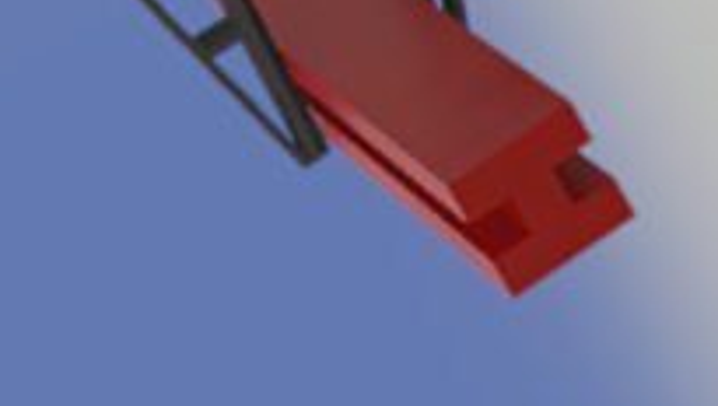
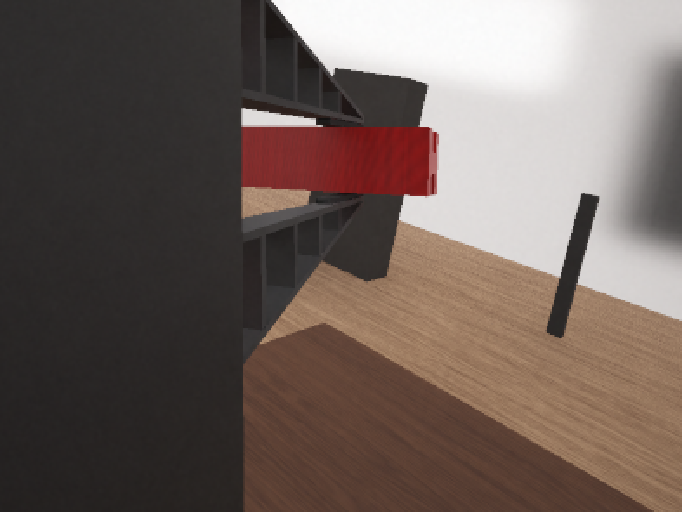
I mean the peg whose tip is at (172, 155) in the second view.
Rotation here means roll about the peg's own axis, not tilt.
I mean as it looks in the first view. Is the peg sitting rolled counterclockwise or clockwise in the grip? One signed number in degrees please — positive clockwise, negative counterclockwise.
-3
